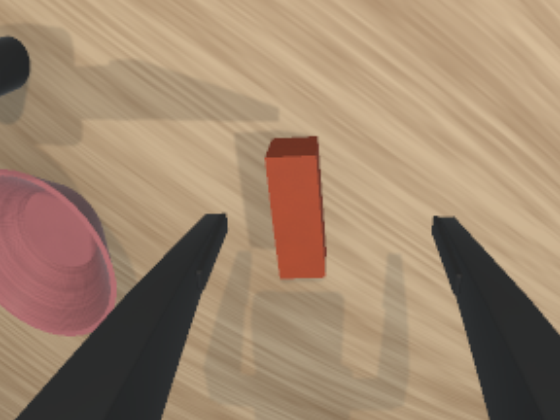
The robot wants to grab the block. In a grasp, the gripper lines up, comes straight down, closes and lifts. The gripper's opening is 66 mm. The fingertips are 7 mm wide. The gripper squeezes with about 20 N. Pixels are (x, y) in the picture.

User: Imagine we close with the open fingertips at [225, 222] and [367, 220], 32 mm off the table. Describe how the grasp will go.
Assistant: The fingers miss it, and close on air.
